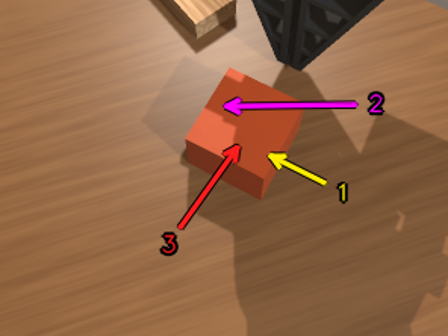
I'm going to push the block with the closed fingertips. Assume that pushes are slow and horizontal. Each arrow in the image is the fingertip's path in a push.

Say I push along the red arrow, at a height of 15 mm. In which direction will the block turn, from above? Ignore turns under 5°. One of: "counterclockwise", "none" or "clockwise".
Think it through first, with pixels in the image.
The push goes from (180, 227) to (237, 147).
In the image, it goes mostly up.
The center of mass is at (245, 134).
The push's line passes through the center of mass.
Pushing up, through the center of mass, slides it with almost no turn.
Answer: none
